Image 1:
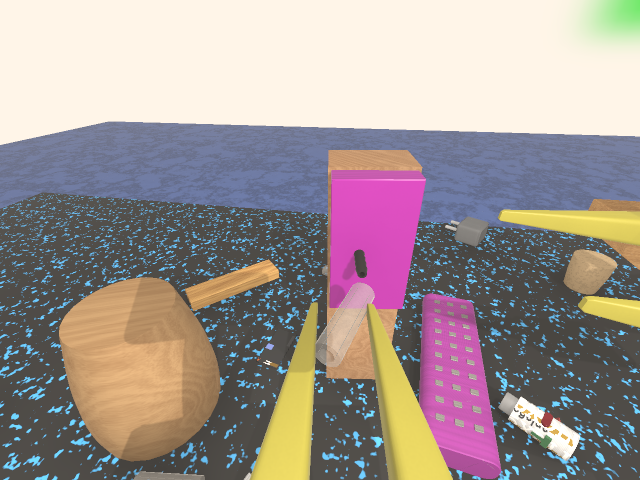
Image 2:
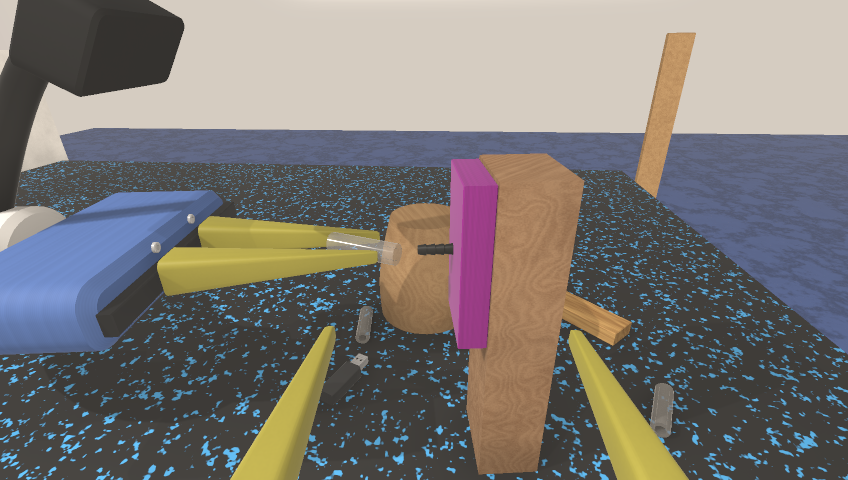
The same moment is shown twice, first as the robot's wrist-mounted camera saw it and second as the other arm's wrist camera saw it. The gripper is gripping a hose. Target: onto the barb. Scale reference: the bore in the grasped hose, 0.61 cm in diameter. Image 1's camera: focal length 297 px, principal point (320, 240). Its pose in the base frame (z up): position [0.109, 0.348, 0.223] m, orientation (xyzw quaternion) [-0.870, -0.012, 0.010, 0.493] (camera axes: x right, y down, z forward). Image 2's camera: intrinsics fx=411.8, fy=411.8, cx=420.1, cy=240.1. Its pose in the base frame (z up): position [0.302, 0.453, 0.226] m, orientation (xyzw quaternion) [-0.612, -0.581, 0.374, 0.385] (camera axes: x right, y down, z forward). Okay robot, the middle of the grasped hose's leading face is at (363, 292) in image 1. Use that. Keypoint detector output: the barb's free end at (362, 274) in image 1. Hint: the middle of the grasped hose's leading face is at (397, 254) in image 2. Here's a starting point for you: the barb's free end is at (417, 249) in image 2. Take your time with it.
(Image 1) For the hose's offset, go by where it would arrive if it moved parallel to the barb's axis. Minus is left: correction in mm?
0.8 mm

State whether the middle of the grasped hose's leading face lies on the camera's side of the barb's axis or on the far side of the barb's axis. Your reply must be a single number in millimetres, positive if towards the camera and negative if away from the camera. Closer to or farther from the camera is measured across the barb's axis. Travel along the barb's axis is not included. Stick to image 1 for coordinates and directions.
-2.4

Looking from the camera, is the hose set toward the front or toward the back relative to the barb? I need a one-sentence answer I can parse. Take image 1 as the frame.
It is set toward the back.

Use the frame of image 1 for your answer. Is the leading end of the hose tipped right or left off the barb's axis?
Right

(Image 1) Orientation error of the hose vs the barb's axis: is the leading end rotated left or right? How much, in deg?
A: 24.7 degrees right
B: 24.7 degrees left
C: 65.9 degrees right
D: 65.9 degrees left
A

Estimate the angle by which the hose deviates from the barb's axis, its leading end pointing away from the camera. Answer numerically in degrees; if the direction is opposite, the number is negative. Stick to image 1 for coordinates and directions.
5.3

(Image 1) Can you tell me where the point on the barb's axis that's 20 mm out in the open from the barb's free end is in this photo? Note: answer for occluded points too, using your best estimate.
(366, 304)

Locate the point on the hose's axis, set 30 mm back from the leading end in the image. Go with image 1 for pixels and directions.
(334, 340)

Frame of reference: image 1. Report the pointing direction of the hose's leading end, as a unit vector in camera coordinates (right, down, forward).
[0.45, -0.45, 0.77]

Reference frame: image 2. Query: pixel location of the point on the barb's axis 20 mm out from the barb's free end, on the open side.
(375, 251)

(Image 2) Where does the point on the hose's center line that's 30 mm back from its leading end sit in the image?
(344, 244)

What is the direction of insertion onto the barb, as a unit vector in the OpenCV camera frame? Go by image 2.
[1.00, -0.03, 0.04]

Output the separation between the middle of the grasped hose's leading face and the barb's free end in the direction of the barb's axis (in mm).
9.8 mm

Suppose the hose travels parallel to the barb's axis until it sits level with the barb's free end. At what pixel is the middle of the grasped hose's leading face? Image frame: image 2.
(417, 254)

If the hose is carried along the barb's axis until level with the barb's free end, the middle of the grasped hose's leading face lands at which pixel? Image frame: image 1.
(361, 278)

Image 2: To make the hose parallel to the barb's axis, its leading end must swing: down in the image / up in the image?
Up

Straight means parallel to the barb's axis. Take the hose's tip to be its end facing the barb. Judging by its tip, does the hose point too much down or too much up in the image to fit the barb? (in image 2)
down

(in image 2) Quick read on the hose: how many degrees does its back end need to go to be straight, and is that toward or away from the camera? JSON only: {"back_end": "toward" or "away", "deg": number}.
{"back_end": "toward", "deg": 22.6}

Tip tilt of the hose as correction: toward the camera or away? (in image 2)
As correction, the tip should be tilted 22.6° away from the camera.
